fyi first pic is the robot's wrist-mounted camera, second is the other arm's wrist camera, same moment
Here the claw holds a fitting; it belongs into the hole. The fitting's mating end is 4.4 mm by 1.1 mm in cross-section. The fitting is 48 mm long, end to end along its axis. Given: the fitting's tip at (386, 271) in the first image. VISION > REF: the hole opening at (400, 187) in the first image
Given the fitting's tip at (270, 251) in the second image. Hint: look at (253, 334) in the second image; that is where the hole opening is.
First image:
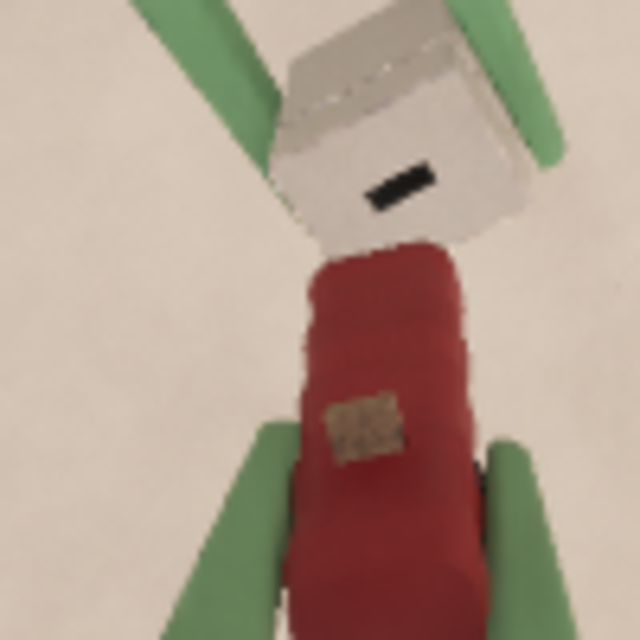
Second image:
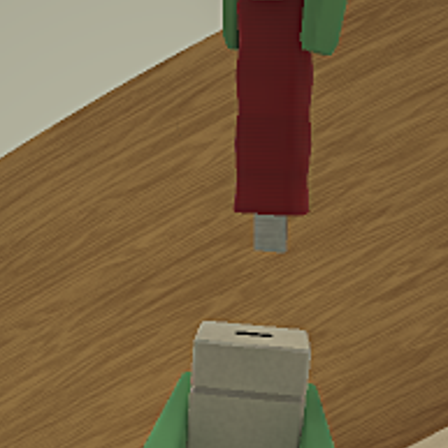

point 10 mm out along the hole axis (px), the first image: (397, 244)
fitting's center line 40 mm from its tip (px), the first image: (387, 553)
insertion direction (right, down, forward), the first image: [0.05, -0.50, 0.86]
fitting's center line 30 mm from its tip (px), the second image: (275, 34)
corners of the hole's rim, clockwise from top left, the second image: (236, 331), (271, 334), (271, 337), (235, 333)
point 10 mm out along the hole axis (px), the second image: (260, 264)
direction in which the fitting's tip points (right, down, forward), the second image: [-0.02, 0.94, 0.33]
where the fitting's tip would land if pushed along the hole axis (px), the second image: (262, 334)
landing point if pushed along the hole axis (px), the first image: (390, 201)
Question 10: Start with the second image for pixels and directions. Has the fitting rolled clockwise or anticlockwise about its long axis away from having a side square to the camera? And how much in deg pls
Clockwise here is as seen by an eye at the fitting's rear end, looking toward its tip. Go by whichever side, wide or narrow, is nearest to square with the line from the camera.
Unclear from this view: probably between 32.0 degrees clockwise and 2.0 degrees anticlockwise. A closer look or another angle would help.
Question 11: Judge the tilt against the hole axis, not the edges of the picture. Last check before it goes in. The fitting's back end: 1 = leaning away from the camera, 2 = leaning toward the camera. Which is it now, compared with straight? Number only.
2
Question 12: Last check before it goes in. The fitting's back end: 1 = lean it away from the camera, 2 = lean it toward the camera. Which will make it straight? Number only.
1
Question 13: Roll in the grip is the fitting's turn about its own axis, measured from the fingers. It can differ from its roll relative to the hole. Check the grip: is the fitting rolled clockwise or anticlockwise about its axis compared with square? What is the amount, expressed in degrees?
anticlockwise, 18.3 degrees
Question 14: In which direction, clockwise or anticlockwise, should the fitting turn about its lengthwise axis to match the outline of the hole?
anticlockwise
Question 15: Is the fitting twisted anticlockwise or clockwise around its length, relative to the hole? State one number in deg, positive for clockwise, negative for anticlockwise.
17.0
